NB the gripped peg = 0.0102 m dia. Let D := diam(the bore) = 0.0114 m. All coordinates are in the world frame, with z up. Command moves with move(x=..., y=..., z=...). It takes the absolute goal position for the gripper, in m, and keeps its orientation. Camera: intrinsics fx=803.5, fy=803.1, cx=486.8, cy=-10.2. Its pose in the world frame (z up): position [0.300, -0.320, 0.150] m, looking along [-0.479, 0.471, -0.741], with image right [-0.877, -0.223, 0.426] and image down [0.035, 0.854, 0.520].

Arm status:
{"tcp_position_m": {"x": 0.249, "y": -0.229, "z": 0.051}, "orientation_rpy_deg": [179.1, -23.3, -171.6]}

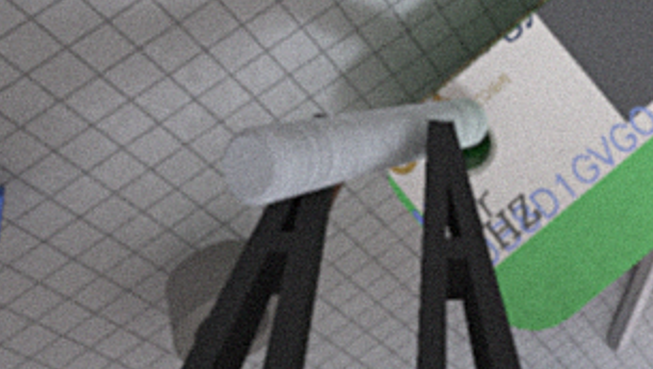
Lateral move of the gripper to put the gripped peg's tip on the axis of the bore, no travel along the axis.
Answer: move(x=0.250, y=-0.224, z=0.054)
